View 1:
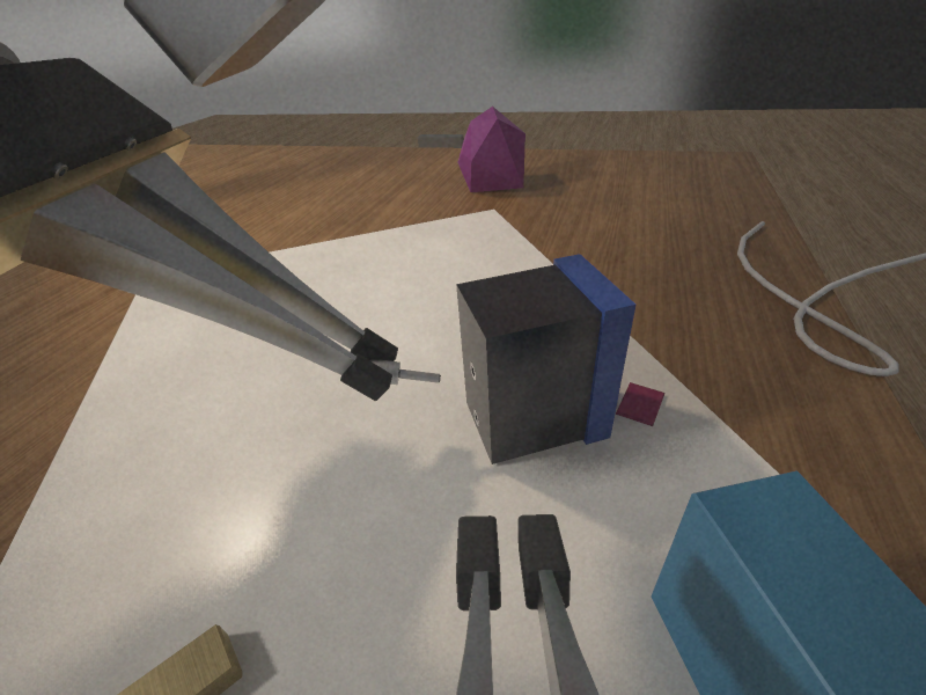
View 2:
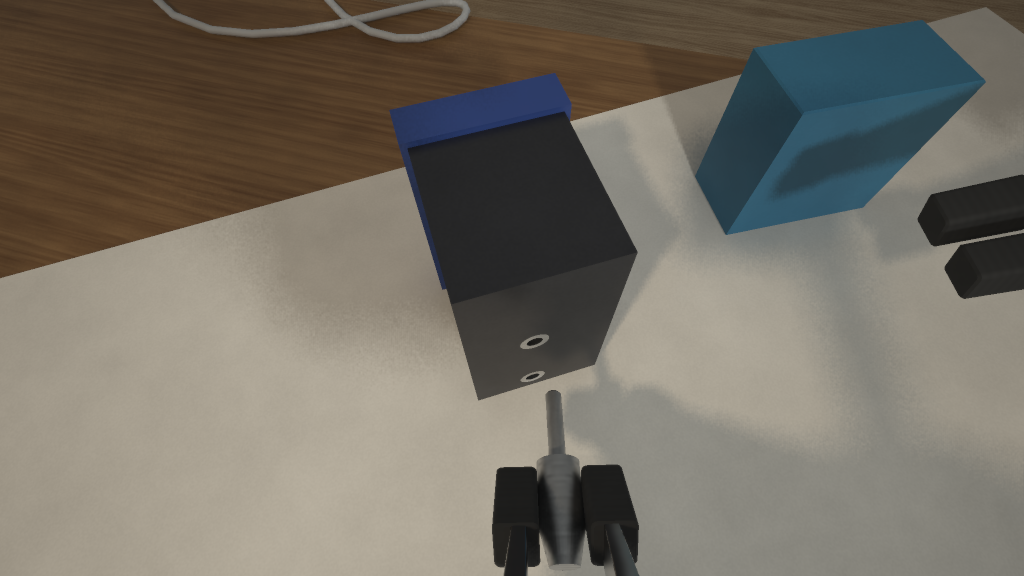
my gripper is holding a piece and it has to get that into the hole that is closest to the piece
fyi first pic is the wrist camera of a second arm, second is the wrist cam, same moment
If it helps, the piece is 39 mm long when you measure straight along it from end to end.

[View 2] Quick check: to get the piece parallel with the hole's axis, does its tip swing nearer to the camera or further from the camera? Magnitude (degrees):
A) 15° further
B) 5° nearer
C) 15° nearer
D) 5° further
C

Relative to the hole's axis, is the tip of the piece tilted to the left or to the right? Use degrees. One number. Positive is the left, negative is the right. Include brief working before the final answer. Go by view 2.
Tip at (553, 392)
30 mm back along its center line: (561, 517)
If it were straight, that would be at (597, 516)
The difference has a component of 33.3 px to the left
At about 4.51 px/mm, that's 33.3 / 4.51 = 7.4 mm
Its rear end leans asin(7.4 / 30) = 14° that way, so its tip points to the right
Answer: -14
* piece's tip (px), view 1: (440, 378)
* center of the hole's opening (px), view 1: (473, 371)
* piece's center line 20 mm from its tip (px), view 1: (394, 373)
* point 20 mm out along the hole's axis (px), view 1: (428, 381)
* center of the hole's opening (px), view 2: (534, 341)
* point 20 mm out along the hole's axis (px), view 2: (559, 412)
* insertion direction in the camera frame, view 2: [-0.30, -0.83, 0.46]
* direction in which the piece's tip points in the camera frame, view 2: [-0.01, -0.76, 0.65]
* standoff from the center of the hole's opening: 14.8 mm
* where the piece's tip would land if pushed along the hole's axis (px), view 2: (534, 341)
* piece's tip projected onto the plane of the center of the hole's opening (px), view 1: (473, 370)
